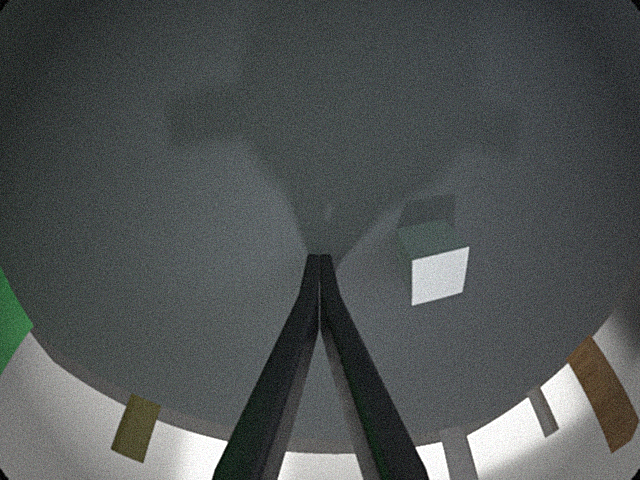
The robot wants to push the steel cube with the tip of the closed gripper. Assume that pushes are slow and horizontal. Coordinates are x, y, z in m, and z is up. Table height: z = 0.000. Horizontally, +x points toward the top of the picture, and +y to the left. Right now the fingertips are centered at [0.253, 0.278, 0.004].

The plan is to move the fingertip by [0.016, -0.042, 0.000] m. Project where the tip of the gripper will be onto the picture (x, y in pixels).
[424, 240]

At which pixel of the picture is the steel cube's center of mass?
[429, 260]

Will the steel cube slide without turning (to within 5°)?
No.

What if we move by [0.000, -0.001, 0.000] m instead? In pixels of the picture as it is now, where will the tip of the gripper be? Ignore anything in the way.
[323, 274]

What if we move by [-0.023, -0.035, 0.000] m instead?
[391, 310]

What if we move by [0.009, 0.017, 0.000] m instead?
[276, 256]

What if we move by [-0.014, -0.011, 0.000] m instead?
[343, 298]

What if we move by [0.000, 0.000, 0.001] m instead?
[319, 275]
